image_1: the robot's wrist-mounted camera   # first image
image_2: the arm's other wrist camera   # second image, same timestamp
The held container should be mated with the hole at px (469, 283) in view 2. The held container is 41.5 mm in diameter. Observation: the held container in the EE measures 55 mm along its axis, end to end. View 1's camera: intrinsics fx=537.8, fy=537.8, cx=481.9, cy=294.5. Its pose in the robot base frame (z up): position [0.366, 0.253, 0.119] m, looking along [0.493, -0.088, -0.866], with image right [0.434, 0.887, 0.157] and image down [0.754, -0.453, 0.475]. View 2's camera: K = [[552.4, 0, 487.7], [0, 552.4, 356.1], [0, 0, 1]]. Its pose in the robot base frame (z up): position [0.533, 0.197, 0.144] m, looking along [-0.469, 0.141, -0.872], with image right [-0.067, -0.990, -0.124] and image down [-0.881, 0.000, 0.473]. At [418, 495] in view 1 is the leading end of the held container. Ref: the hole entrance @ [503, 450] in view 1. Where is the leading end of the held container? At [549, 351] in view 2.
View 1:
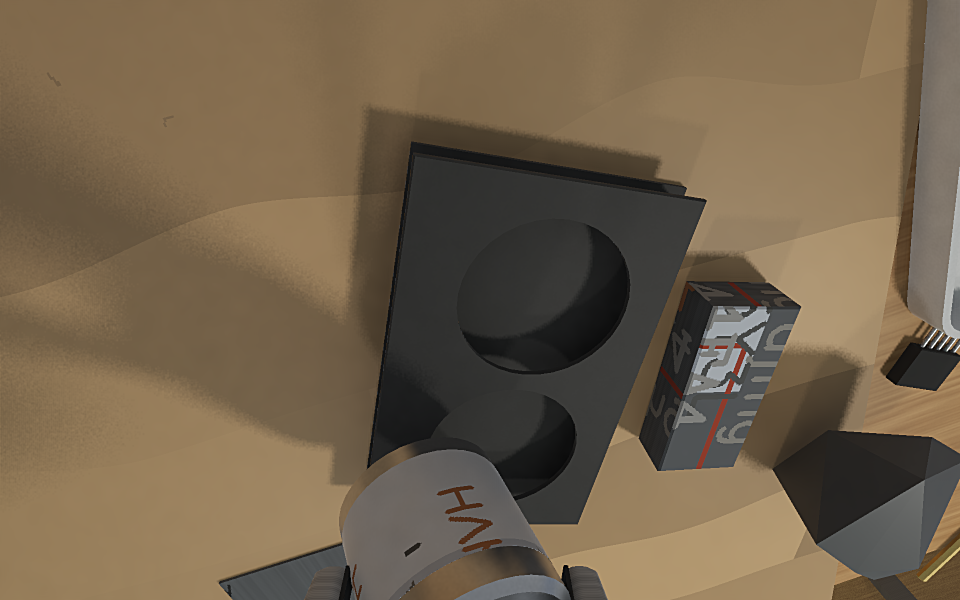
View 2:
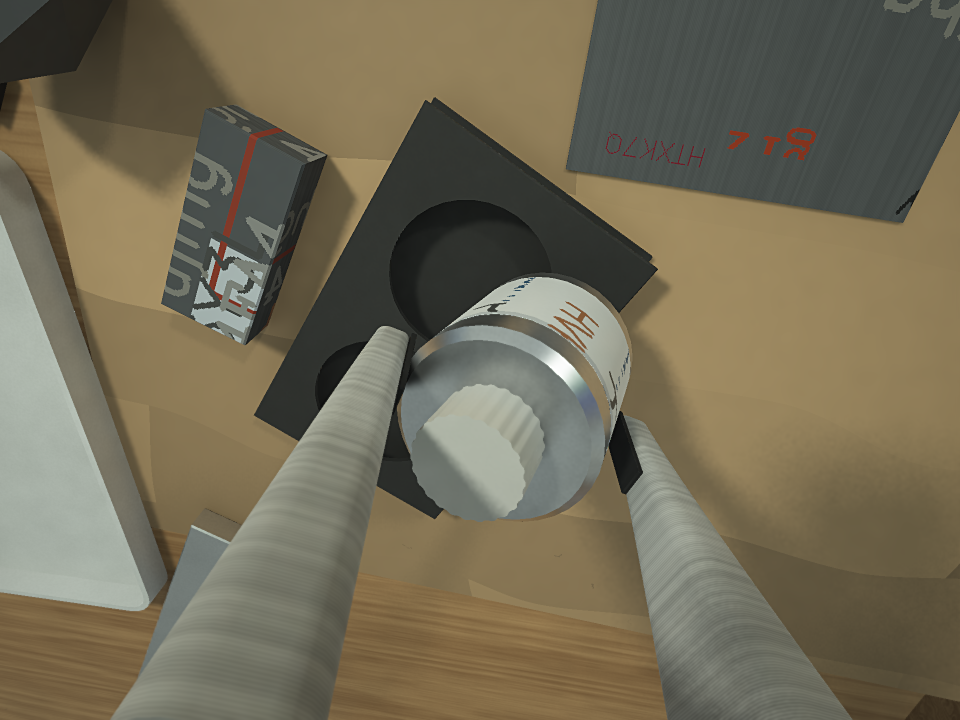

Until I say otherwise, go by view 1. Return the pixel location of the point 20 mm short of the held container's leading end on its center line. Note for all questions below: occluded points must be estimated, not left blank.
[444, 560]
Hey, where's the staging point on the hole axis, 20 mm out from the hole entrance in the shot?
[517, 506]
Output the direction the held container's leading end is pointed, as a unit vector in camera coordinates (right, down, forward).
[-0.40, -0.44, 0.81]
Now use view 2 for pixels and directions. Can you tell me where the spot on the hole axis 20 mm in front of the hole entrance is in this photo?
[456, 313]
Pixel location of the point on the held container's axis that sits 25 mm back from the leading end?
[520, 392]
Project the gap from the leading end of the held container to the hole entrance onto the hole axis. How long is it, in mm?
15 mm
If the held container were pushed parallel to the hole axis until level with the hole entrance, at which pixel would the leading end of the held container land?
[550, 326]
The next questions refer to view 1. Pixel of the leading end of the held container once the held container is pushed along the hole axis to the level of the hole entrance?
[415, 455]
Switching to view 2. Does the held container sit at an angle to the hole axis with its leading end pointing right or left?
Right
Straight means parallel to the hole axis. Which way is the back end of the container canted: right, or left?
It's canted left.
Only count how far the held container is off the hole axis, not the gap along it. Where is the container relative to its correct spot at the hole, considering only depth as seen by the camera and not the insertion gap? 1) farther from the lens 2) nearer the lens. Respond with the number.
1
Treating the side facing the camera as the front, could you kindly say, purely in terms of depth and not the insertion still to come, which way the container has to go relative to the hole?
Toward the front
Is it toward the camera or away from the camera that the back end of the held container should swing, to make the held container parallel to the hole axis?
Away
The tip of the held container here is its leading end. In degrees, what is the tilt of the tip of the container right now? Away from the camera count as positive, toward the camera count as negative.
+3°
